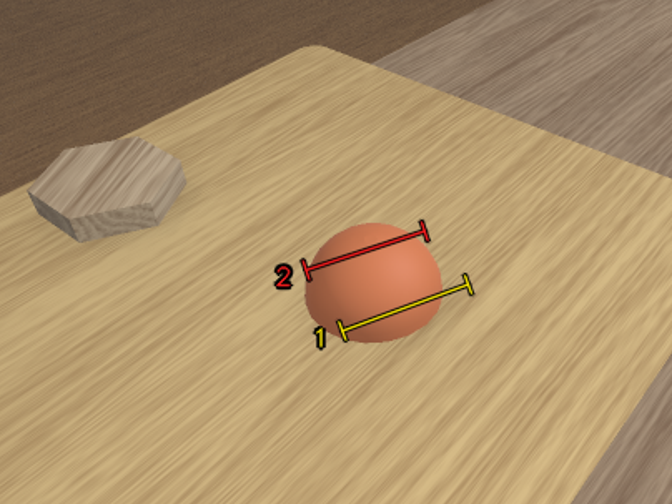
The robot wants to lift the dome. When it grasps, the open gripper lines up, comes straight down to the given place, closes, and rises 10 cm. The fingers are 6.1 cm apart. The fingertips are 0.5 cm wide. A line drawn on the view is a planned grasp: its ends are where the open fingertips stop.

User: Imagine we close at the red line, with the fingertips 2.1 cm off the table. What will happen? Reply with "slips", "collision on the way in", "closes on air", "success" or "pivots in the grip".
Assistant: slips
